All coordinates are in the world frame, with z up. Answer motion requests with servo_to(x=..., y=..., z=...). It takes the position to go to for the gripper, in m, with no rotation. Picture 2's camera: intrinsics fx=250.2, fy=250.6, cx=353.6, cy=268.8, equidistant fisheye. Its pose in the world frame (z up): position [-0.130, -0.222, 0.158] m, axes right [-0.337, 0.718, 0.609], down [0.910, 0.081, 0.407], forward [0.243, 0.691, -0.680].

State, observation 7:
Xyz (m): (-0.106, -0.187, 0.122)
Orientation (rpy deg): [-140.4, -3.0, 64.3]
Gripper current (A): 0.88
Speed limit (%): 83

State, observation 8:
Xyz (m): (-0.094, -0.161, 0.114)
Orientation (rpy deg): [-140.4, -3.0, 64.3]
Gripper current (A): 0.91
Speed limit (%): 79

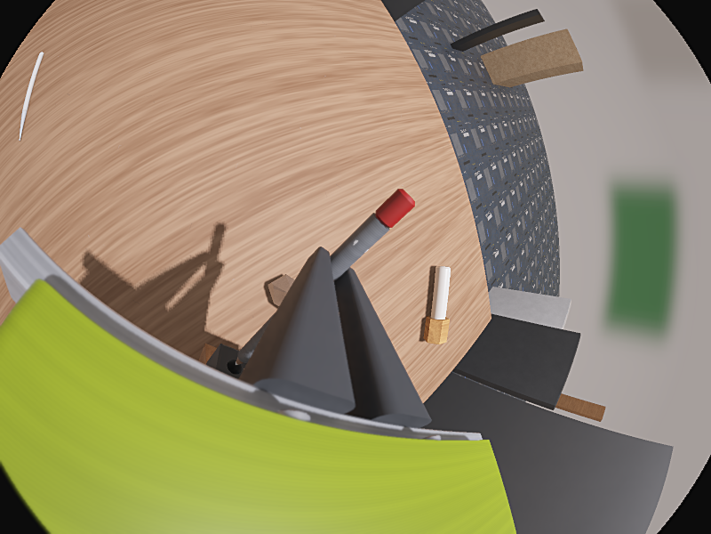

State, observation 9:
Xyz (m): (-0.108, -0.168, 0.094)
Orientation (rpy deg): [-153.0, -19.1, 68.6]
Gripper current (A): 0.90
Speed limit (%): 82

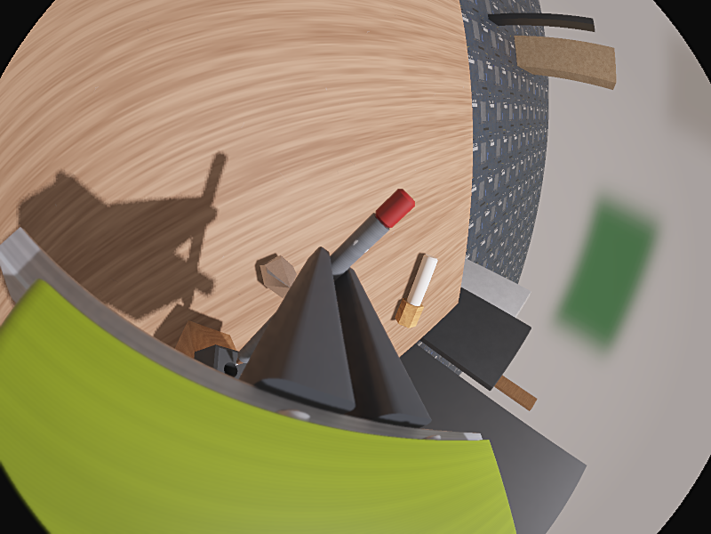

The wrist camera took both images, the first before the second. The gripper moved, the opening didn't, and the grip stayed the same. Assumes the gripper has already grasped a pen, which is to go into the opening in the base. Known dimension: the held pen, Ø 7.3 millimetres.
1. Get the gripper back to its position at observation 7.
servo_to(x=-0.106, y=-0.187, z=0.122)
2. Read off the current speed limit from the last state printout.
82%
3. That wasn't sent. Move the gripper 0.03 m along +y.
servo_to(x=-0.108, y=-0.138, z=0.094)
